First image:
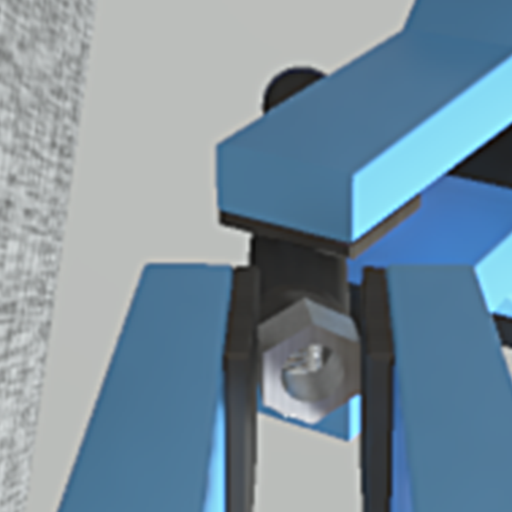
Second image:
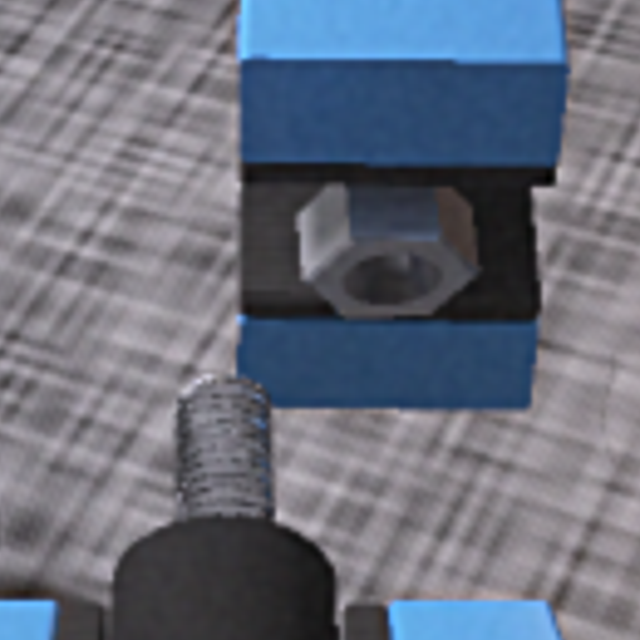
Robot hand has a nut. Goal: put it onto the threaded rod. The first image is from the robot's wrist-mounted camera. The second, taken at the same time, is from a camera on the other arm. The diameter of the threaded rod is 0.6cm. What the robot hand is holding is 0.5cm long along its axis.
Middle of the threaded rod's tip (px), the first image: (294, 393)
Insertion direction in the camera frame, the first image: [-0.01, -0.23, 0.97]
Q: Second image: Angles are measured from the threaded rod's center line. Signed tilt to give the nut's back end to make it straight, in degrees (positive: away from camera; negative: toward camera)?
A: +10.6°
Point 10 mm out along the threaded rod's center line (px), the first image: (292, 445)
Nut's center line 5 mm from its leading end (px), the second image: (384, 212)
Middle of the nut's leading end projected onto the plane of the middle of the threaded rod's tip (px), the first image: (304, 304)
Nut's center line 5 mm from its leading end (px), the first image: (312, 373)
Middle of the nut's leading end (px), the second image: (391, 279)
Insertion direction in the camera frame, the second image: [0.00, 0.68, -0.74]
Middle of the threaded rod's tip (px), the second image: (224, 403)
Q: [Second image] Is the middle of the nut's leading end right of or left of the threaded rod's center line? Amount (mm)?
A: Right, 10.5 mm
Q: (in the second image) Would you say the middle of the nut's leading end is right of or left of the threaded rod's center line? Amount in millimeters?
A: Right, 10.5 mm
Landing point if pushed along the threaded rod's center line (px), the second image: (398, 392)
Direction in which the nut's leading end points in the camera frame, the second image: [0.05, 0.80, -0.60]
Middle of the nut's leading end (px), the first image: (303, 346)
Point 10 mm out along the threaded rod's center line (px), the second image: (224, 278)
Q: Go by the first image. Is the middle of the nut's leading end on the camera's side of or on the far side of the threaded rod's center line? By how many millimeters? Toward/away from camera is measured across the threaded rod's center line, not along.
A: Camera's side, 10.5 mm
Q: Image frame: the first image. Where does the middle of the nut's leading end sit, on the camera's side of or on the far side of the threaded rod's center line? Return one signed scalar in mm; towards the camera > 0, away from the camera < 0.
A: 10.5
